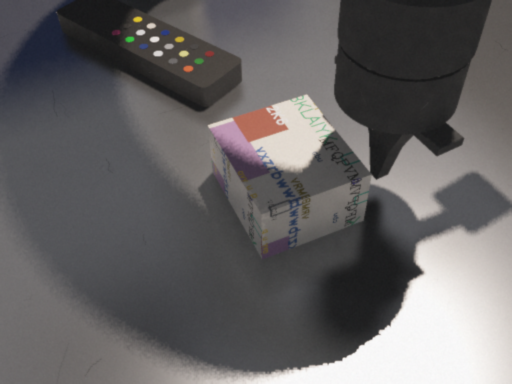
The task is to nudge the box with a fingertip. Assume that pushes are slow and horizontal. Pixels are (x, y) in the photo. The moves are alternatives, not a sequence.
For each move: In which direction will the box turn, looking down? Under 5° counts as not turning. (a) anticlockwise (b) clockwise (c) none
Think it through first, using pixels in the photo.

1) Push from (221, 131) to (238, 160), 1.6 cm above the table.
Center of mass: (285, 173)
Looking along the push, its line passes 2.0 cm right of the center of mass.
Pushing on the right turns it counterclockwise.
Answer: a

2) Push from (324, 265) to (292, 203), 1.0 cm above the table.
Center of mass: (285, 173)
Looking along the push, its line passes 0.1 cm left of the center of mass.
That leaves almost no lever to turn it.
Answer: c

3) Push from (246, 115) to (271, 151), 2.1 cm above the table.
Center of mass: (285, 173)
The line of the push goes through the center of mass.
That leaves almost no lever to turn it.
Answer: c
